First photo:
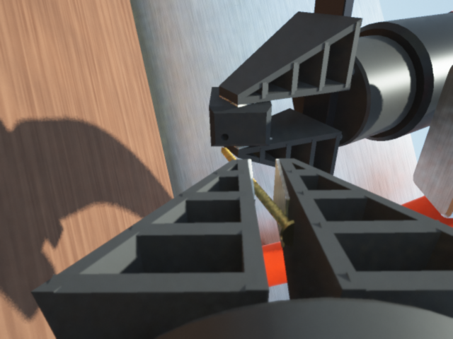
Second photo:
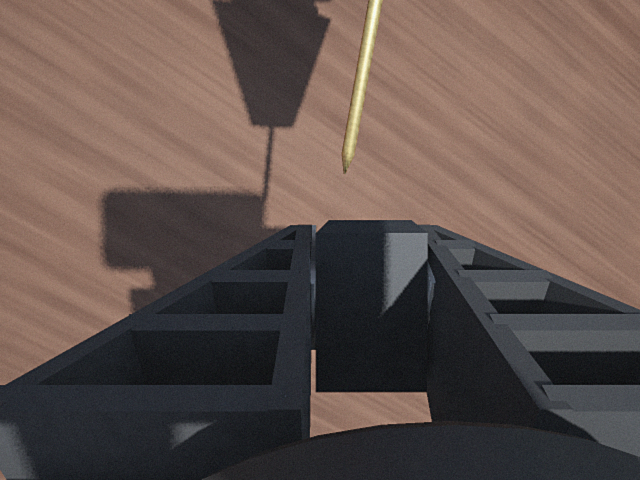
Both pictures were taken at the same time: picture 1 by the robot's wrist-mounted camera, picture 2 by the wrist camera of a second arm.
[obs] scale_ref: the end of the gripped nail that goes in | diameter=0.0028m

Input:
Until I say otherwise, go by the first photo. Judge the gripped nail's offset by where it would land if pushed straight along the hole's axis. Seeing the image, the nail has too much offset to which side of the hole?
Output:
The left

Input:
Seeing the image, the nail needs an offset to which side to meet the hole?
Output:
The right

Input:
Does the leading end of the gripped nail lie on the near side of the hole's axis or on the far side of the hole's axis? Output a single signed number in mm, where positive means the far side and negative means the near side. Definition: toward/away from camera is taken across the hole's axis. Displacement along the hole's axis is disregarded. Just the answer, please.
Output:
0

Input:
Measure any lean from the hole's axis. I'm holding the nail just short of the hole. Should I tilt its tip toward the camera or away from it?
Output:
Toward the camera.

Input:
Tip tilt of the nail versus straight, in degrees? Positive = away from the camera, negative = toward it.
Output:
+11°
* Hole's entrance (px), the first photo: (224, 137)
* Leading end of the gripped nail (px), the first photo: (221, 147)
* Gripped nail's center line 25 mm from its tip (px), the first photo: (240, 169)
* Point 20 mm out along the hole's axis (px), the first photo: (224, 159)
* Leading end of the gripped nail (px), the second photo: (344, 173)
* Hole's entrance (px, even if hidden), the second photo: (343, 222)
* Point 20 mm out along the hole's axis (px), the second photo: (343, 130)
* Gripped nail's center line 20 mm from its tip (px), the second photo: (361, 78)
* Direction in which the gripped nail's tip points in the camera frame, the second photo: [-0.16, 0.94, 0.29]
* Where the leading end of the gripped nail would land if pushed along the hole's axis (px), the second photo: (344, 222)
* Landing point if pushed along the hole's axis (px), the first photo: (222, 136)

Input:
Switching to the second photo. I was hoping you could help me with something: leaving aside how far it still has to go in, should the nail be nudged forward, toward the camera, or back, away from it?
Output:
forward

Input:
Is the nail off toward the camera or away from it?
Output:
away

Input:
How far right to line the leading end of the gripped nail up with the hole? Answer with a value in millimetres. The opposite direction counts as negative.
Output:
0
